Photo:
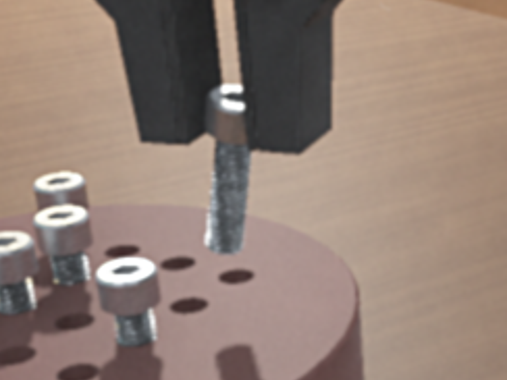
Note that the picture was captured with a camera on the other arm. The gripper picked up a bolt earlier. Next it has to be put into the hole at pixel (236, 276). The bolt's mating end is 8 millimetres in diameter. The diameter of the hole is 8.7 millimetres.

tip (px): (224, 246)
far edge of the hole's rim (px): (235, 269)
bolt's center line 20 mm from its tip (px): (232, 163)
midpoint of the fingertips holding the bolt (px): (236, 135)
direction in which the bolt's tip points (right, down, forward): [-0.18, 0.80, 0.57]
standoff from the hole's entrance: 0.014 m
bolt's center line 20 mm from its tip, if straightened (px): (214, 158)
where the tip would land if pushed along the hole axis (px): (231, 305)
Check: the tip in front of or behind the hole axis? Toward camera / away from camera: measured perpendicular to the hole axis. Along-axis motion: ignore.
in front
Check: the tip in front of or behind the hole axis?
in front
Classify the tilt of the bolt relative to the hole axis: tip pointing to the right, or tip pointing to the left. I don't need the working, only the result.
left
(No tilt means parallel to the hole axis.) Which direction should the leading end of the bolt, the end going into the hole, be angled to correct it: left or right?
right
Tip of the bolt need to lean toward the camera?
Yes
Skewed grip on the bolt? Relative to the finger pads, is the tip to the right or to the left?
left
